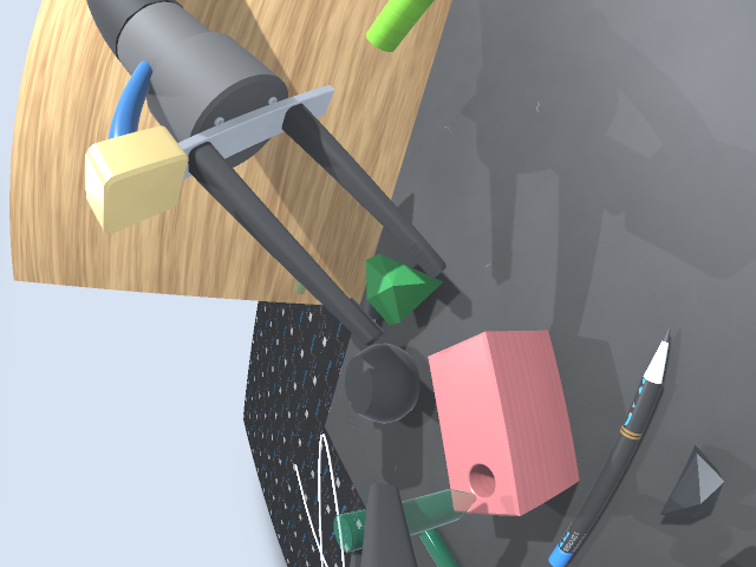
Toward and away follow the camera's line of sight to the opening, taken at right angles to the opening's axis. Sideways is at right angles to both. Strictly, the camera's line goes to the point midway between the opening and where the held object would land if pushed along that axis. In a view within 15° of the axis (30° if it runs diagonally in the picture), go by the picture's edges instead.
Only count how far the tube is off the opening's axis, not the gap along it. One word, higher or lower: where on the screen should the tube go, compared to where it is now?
higher
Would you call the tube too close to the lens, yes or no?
Yes
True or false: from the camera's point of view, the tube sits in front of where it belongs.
True
